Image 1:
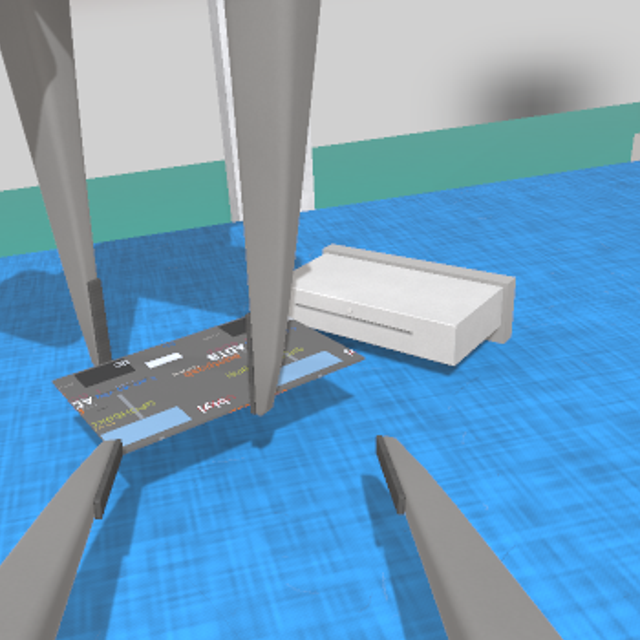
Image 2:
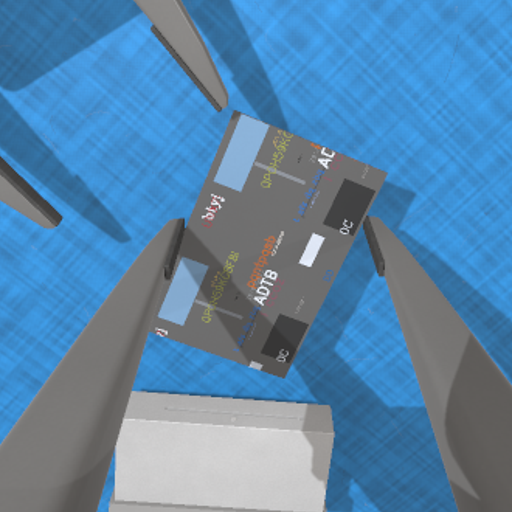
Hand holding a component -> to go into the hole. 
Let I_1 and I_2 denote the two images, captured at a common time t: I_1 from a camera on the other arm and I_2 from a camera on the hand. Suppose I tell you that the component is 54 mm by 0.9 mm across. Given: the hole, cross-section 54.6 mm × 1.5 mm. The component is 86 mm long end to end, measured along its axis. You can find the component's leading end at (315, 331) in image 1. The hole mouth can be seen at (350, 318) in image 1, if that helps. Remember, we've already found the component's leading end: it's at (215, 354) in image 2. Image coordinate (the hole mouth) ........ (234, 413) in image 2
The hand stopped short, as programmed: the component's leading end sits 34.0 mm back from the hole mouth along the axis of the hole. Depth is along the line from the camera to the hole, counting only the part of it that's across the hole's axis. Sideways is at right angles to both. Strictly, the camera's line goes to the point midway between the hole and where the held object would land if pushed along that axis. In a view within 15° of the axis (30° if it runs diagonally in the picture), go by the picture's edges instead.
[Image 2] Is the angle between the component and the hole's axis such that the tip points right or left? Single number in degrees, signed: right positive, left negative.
-17

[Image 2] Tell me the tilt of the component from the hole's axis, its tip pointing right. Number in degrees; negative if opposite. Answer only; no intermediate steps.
-17

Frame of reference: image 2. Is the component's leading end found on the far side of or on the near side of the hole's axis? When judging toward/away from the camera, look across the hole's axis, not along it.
near side

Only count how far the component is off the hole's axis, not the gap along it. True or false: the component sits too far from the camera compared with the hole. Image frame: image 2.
False

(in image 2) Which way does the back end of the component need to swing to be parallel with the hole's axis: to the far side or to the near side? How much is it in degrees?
1° to the far side

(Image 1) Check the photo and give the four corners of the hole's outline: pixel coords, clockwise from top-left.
(296, 303), (410, 331), (410, 335), (296, 306)

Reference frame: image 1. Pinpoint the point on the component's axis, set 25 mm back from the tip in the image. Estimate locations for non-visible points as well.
(254, 353)

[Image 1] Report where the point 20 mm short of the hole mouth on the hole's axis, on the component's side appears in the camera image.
(320, 338)

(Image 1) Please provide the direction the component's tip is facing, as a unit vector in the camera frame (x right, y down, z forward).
[0.84, -0.31, 0.44]

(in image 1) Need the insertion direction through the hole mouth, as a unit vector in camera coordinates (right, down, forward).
[0.64, -0.42, 0.65]

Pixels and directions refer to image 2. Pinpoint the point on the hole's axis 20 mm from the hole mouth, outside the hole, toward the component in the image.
(238, 370)

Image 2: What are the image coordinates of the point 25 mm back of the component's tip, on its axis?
(241, 297)

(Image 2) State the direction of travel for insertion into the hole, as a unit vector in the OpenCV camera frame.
[-0.10, 0.96, 0.28]

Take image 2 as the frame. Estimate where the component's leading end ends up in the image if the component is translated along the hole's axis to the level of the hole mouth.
(209, 432)

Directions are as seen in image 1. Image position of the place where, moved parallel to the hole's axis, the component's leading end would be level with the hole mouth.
(368, 296)

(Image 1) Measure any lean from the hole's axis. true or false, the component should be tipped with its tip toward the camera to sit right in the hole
false

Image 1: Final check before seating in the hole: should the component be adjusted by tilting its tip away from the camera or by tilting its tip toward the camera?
It should be adjusted by tilting its tip 13° away from the camera.

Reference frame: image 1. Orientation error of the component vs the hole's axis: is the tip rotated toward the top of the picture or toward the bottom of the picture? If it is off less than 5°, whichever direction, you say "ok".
down

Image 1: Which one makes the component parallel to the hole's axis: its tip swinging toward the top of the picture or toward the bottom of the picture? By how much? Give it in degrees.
12° up
